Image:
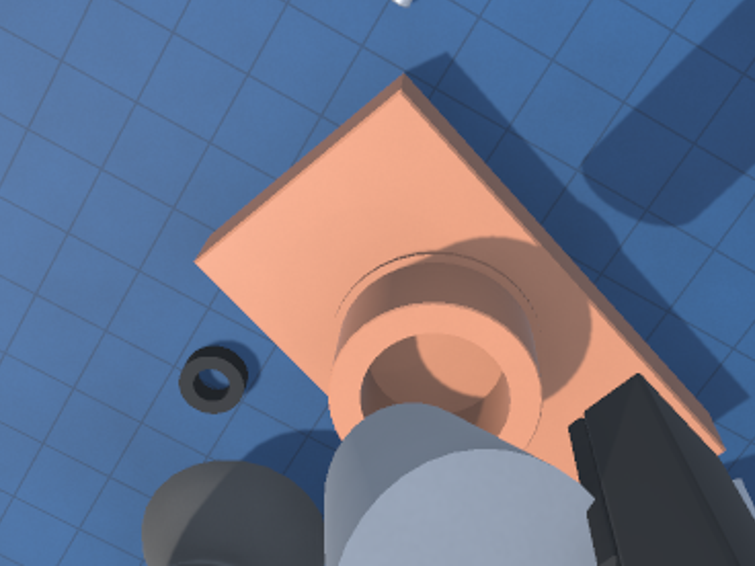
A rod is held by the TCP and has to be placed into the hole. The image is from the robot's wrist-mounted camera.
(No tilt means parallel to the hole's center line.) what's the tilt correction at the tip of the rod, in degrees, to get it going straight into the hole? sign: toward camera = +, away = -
+32°
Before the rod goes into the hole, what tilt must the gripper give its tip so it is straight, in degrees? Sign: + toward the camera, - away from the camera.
+32°
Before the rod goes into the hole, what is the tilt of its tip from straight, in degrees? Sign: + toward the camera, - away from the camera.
-32°
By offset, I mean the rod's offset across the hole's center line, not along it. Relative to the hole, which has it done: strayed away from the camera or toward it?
toward
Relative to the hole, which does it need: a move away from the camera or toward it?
away
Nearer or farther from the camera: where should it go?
farther
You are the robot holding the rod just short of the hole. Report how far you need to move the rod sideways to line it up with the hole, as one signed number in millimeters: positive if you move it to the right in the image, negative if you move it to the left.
+4 mm
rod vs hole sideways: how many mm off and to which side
4 mm, left
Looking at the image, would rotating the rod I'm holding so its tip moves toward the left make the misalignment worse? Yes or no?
Yes
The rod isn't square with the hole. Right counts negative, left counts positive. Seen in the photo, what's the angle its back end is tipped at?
-7°
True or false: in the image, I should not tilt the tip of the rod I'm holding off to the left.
True
